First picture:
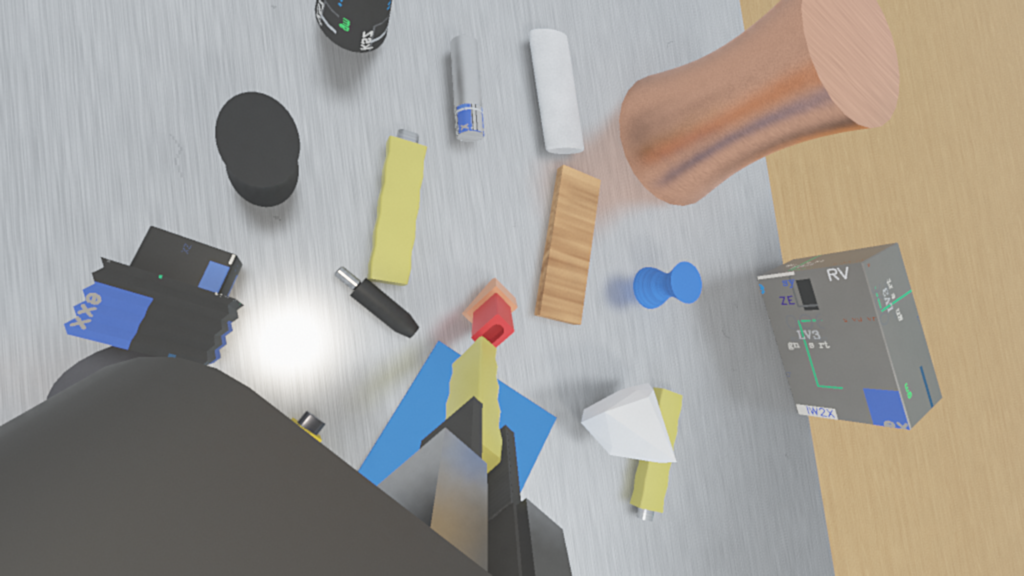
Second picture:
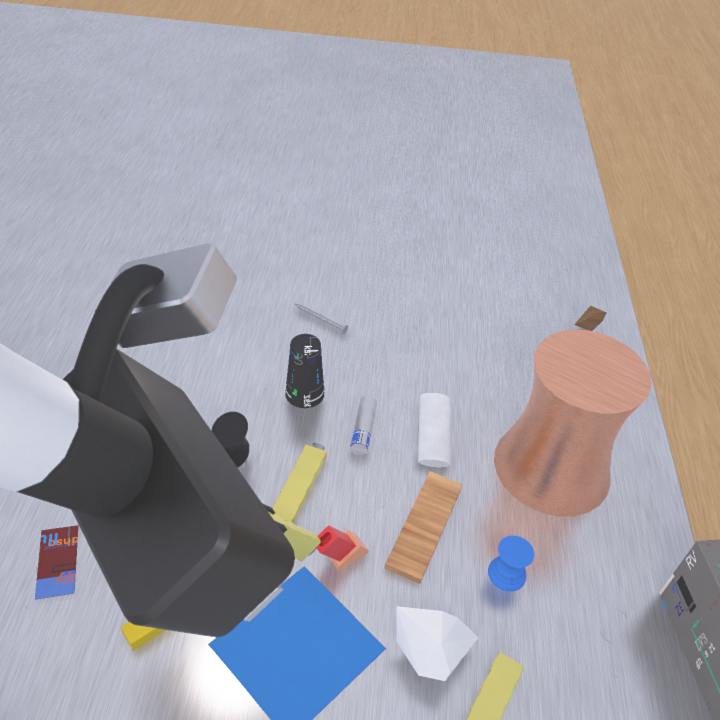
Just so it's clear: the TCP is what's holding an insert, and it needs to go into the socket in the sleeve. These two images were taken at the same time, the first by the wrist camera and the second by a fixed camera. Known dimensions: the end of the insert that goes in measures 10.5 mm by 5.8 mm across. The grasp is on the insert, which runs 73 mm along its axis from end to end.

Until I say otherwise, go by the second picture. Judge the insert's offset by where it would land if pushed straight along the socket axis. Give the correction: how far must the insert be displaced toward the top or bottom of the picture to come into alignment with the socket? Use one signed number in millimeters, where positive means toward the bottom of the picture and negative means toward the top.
-8.8 mm
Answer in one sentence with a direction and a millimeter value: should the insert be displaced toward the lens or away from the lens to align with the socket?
It should be displaced 4.9 mm toward the lens.
